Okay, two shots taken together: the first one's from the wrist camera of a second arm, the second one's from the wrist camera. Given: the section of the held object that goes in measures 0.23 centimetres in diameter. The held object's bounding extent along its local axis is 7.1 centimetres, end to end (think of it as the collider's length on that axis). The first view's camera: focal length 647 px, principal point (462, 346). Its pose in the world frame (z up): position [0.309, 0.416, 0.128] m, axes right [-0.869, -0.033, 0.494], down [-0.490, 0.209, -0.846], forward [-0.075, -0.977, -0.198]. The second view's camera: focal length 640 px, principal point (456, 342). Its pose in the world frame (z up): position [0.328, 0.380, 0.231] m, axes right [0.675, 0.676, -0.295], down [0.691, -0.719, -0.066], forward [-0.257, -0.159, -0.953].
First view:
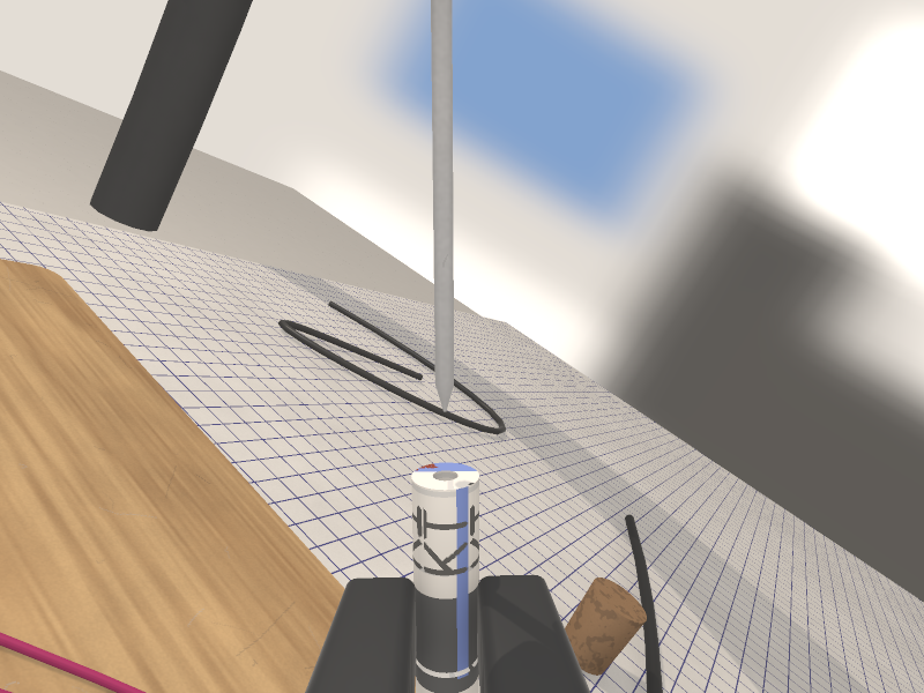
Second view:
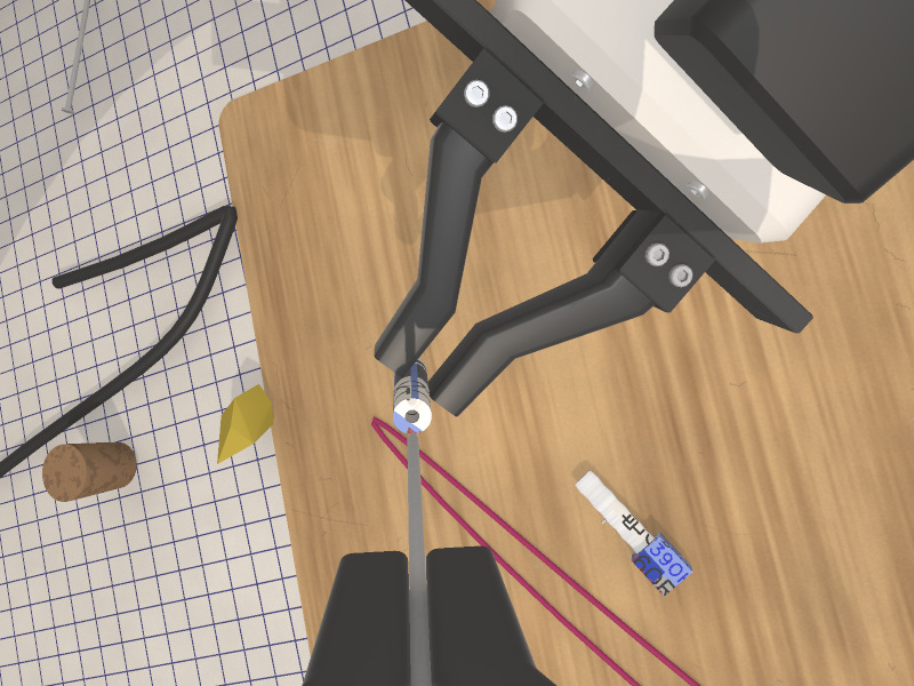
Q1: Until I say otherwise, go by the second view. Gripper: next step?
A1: It's lined up and straight, so slide it straight in.
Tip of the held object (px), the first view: (444, 411)
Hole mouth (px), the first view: (445, 475)
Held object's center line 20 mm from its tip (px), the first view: (443, 250)
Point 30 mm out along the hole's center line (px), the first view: (443, 237)
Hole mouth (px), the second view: (412, 416)
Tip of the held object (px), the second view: (412, 432)
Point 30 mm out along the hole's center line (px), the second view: (414, 482)
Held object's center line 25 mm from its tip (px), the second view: (414, 492)
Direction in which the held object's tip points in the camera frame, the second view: [-0.08, -0.29, 0.95]
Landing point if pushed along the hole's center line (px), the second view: (412, 416)
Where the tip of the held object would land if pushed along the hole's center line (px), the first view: (445, 475)

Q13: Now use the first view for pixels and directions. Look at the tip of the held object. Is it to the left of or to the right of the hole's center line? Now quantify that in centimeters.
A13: 0.00 cm

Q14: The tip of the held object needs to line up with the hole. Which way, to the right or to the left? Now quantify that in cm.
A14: 0.00 cm
